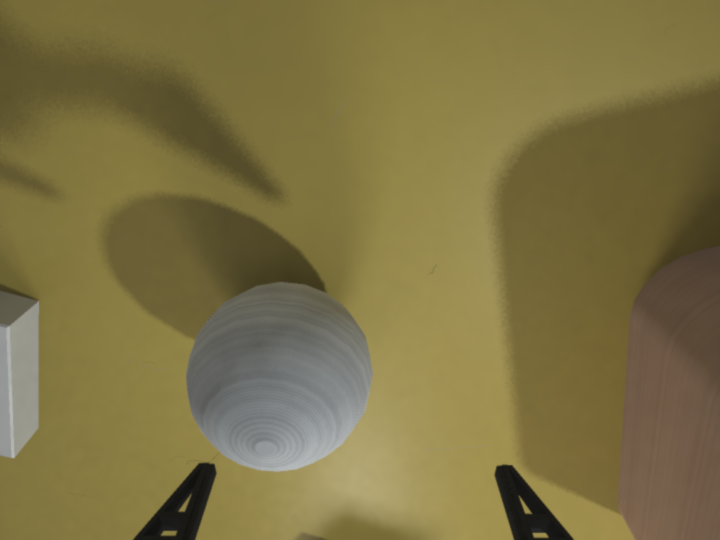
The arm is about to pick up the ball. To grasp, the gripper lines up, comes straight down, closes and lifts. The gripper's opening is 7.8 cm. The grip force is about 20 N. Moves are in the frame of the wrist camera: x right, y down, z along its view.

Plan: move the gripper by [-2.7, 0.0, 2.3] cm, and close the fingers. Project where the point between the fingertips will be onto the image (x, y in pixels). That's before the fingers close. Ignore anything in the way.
[276, 437]

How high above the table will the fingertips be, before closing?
6.6 cm

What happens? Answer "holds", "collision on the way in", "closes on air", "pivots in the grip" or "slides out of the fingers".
slides out of the fingers

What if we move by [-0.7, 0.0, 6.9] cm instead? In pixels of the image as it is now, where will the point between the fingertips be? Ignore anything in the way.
[341, 396]

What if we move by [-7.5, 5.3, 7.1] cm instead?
[189, 514]

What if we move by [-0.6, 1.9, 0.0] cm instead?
[334, 538]
